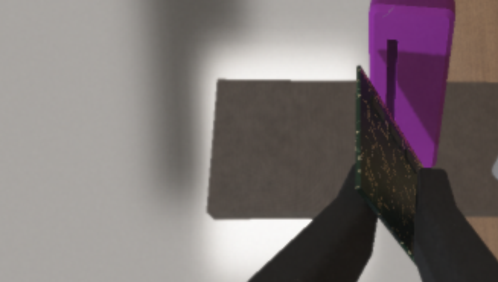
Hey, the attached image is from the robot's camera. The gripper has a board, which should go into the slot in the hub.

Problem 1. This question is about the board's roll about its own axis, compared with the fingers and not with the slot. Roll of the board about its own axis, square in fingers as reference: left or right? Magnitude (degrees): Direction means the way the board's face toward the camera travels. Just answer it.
left, 28°
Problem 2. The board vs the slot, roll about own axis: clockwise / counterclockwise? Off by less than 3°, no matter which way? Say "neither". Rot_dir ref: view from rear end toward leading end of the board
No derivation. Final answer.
counterclockwise
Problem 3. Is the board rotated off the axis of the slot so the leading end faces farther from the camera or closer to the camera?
farther
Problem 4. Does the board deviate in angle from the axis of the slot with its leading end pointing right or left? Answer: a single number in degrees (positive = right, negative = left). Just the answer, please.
-6
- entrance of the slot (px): (390, 107)
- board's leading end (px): (396, 125)
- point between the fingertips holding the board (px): (397, 194)
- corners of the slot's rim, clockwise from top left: (387, 39), (397, 40), (393, 160), (384, 160)
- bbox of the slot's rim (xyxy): [384, 39, 397, 160]
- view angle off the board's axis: 39°
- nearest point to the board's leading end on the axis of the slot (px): (388, 127)
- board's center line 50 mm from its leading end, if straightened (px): (387, 229)
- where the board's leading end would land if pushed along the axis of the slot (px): (397, 105)
